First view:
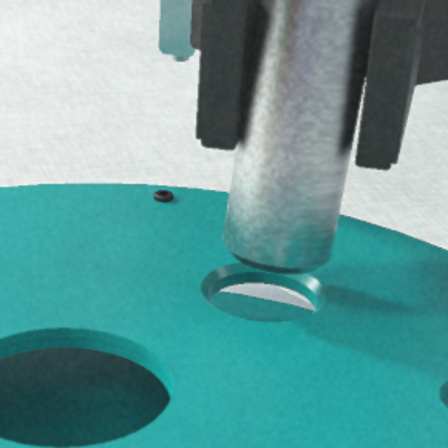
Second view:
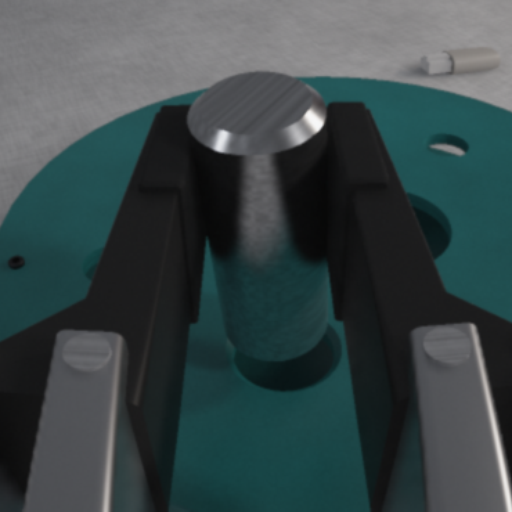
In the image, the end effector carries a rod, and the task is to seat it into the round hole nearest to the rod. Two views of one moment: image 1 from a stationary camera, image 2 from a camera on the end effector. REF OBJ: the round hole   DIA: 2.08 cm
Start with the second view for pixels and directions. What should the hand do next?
Swing the rod's upper end 3° right and 8° away from the camera, pivoting on its bottom. Shift the rod 2 mm right. Then guide it straight in.
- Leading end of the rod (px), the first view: (275, 257)
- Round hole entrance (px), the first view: (263, 290)
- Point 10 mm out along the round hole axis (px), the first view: (268, 242)
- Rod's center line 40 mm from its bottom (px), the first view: (312, 38)
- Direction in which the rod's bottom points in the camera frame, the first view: [-0.14, 0.90, 0.42]
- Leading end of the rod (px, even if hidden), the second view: (276, 324)
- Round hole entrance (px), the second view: (283, 347)
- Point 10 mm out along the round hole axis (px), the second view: (284, 313)
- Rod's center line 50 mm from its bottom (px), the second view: (256, 116)
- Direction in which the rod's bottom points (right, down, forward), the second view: [0.08, 0.83, 0.55]
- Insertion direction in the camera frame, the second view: [0.02, 0.90, 0.44]
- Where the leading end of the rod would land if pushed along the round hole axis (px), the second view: (276, 348)
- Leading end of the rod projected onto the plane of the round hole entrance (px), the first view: (271, 291)
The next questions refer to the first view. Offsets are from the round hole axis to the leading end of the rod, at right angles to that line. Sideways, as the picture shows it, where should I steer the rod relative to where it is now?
Further left
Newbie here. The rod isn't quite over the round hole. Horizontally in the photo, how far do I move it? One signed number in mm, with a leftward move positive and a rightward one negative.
+2 mm
